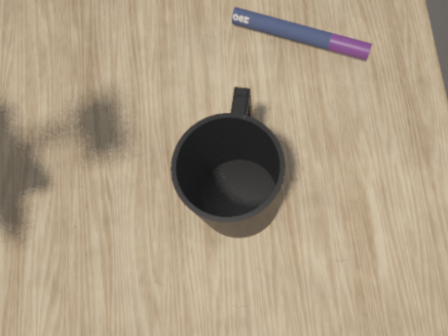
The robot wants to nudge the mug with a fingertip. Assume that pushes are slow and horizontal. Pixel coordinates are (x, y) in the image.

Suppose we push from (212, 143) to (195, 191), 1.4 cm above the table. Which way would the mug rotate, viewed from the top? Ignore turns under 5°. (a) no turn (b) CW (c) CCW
c
